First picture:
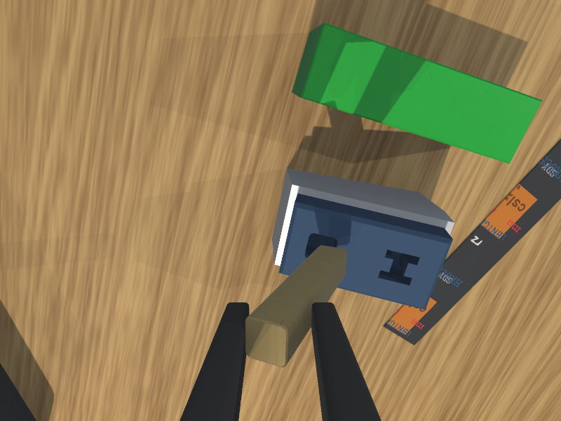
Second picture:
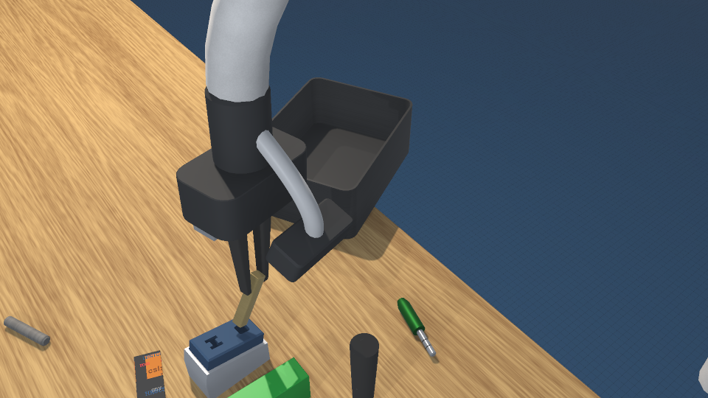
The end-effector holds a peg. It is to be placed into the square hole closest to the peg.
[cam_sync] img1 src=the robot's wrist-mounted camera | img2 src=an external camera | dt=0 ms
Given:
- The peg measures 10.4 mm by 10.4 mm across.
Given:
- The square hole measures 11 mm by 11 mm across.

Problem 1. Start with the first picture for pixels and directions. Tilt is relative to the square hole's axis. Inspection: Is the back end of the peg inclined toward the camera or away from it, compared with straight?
The back end is inclined 4.5° toward the camera.
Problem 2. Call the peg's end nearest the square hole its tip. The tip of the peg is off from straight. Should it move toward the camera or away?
toward
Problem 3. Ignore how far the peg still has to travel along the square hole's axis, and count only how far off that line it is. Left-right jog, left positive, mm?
4 mm
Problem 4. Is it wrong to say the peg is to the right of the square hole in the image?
No
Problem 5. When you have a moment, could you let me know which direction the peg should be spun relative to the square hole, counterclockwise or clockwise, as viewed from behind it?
Clockwise
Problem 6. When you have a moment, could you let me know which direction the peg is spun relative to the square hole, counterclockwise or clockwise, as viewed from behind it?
Counterclockwise
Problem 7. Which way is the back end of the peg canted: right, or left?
It's canted left.
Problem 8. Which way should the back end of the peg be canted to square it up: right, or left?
It should be canted right.
